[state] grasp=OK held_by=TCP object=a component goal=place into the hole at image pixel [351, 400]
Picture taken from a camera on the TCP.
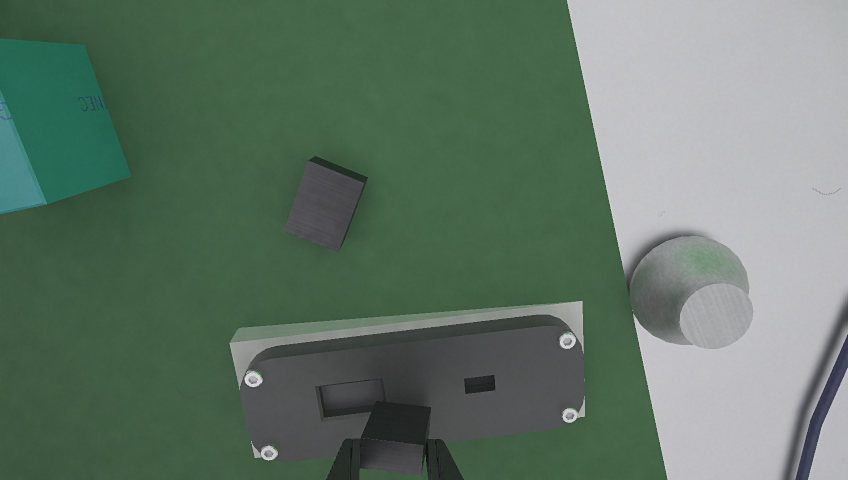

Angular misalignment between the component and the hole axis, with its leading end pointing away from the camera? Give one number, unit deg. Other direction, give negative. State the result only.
7
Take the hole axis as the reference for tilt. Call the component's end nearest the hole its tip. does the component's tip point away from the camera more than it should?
yes
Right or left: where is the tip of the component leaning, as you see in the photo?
right
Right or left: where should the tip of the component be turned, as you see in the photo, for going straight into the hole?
left
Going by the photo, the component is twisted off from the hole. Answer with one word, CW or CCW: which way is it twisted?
CW
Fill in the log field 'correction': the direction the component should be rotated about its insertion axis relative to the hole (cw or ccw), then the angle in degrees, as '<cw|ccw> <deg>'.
ccw 10
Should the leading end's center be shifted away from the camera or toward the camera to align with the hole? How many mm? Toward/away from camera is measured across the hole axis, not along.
toward, 4.0 mm
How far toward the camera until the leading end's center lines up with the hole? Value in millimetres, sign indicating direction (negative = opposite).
4.0
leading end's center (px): (402, 417)
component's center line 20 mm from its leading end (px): (392, 450)
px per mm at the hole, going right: 3.2
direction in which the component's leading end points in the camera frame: [0.10, -0.15, 0.98]
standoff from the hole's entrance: 3.1 mm
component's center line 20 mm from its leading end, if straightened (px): (404, 458)
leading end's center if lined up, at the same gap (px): (351, 405)
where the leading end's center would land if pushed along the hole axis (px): (402, 411)
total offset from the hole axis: 16.7 mm
